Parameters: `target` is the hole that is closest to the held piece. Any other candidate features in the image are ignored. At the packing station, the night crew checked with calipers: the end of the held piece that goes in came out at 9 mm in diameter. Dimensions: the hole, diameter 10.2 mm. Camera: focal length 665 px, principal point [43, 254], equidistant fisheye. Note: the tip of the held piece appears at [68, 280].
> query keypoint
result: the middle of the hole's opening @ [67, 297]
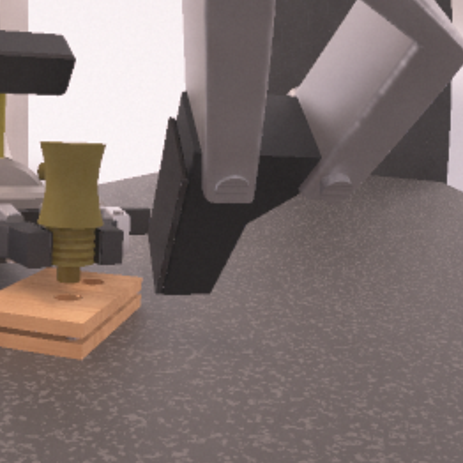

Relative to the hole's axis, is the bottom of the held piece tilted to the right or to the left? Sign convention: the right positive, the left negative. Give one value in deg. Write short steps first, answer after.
Bottom at [68, 280]
50 mm back along its center line: [72, 148]
If it were straight, that would be at [71, 148]
The difference has a component of 1.4 px to the right
At about 2.72 px/mm, that's 1.4 / 2.72 = 0.5 mm
Its upper end leans asin(0.5 / 50) = 1° that way, so its bottom points to the left
=> -1
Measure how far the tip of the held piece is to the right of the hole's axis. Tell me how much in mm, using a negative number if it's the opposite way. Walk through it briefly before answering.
Bottom at [68, 280], hole at [67, 297]
Gap along the axis ≈ 5.5 mm
Pushed straight in, it lands at [67, 294]
Its miss has a component of 0.0 px to the right
Scale that way ≈ 2.64 px/mm
Offset = 0.0 / 2.64 = 0.0 mm
=> 0.0
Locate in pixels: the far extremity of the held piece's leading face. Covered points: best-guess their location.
[68, 278]
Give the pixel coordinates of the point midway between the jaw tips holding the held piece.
[76, 249]
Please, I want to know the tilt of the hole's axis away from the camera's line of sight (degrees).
75 degrees
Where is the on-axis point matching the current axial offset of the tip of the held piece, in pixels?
[68, 283]
